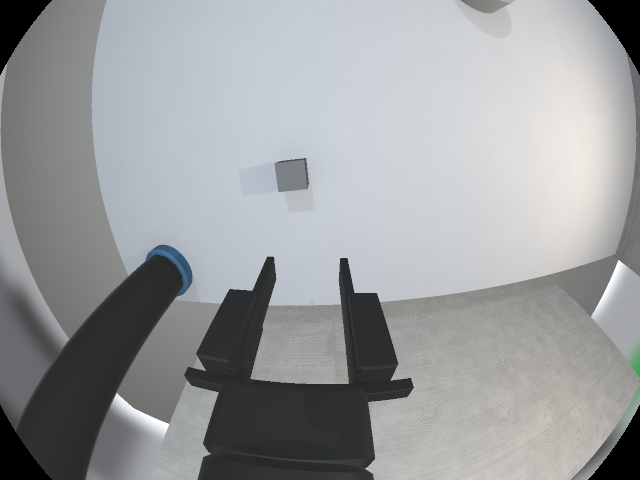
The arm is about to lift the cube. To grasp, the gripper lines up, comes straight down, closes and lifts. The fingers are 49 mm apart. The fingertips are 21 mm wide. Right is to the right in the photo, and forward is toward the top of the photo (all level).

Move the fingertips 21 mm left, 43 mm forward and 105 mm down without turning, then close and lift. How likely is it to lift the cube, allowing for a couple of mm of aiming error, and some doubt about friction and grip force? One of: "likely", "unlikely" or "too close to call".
likely
